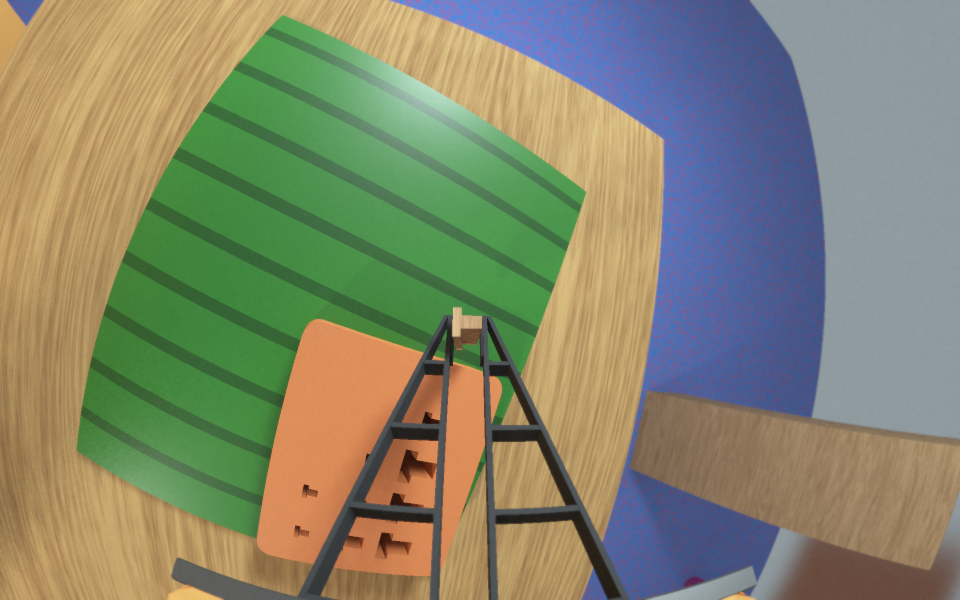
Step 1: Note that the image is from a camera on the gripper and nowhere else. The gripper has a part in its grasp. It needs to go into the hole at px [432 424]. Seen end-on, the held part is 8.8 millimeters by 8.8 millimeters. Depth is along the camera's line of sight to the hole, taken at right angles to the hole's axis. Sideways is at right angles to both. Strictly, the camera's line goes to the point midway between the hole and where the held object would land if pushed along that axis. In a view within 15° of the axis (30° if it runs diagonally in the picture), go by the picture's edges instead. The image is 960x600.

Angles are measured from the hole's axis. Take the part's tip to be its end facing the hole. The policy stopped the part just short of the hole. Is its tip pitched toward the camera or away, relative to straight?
Its tip is pitched away from the camera.
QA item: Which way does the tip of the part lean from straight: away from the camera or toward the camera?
The tip leans 25° away from the camera.
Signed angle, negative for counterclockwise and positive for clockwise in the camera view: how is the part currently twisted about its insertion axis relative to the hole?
-15°
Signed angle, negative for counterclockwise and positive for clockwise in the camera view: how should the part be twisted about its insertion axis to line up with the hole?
15°
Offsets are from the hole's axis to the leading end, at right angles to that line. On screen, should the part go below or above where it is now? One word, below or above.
below
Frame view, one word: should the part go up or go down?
down
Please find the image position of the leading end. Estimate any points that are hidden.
(467, 340)
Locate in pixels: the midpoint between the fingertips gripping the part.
(467, 320)
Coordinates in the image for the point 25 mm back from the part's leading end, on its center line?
(467, 333)
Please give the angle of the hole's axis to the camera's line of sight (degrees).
25
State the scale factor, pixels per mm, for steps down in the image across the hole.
2.1
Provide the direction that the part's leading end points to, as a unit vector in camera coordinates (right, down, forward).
[-0.04, 0.21, 0.98]
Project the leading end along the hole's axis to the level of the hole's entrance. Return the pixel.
(461, 339)
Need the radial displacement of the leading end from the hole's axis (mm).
41.7
